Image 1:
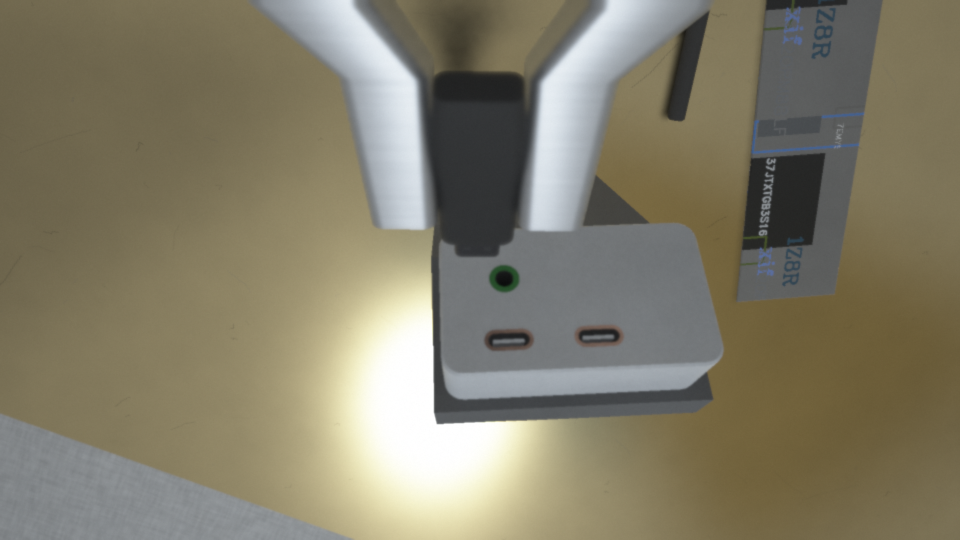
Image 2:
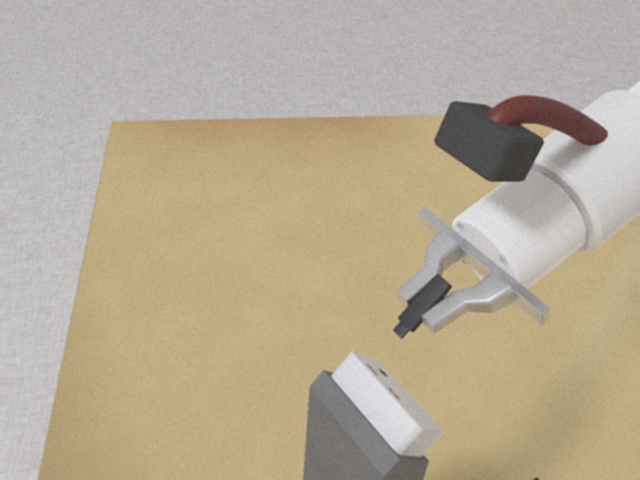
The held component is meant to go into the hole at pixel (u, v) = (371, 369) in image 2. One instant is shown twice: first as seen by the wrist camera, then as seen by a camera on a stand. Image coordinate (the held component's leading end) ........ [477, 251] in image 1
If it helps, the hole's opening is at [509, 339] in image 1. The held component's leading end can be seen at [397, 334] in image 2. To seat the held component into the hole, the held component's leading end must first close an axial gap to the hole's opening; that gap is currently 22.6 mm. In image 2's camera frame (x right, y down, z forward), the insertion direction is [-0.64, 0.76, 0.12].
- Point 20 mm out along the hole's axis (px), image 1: [515, 301]
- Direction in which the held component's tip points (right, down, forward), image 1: [-0.01, 0.46, 0.89]
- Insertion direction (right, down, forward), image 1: [-0.01, 0.46, 0.89]
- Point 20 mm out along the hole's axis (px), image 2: [395, 342]
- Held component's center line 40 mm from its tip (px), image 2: [443, 282]
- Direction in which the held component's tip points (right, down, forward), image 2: [-0.64, 0.76, 0.12]
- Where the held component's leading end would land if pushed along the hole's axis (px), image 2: [371, 363]
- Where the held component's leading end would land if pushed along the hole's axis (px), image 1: [476, 301]

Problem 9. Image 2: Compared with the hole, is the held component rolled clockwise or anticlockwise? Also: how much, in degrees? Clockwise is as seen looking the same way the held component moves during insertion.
Clockwise, 3 deg

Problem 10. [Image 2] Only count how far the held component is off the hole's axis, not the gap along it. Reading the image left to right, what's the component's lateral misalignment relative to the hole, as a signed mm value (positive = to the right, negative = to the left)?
-2.1 mm

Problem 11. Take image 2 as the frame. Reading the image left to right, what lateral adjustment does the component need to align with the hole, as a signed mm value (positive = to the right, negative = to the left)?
+2.1 mm

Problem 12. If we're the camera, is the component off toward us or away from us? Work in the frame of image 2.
away from us

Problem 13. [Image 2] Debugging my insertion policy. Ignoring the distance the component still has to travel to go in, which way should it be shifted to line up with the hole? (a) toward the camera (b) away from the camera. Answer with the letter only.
a

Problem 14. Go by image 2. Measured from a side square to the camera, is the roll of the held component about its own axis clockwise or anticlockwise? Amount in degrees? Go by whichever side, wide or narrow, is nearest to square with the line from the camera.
Unclear from this view: somewhere between 48 deg clockwise and 16 deg clockwise. I'd look again from closer, or from another side.
